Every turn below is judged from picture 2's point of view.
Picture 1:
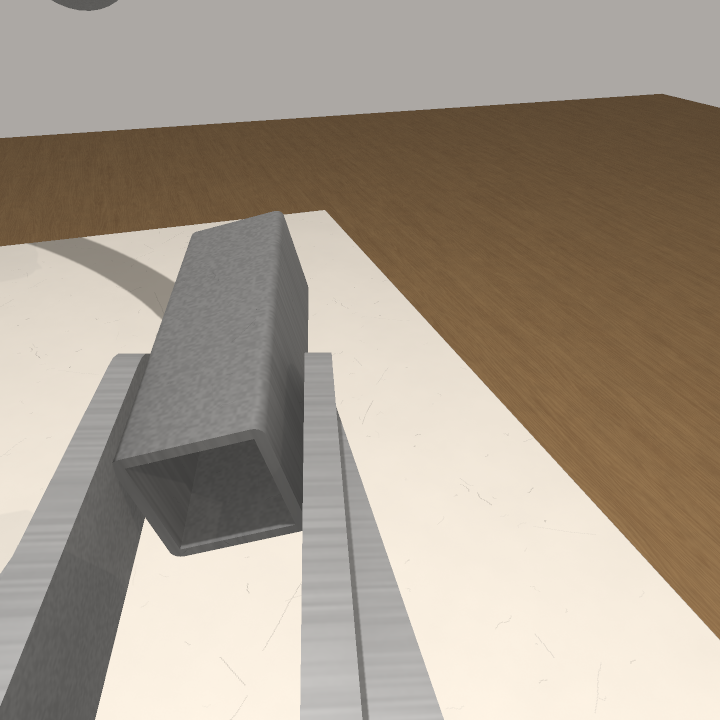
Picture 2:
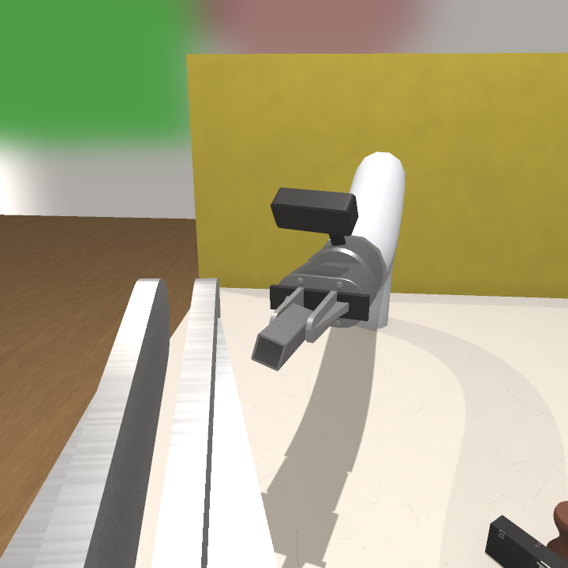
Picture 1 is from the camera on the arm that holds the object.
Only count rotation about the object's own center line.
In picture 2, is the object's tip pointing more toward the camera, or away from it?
toward

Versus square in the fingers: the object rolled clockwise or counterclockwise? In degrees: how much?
clockwise, 16 degrees

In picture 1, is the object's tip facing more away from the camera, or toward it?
away
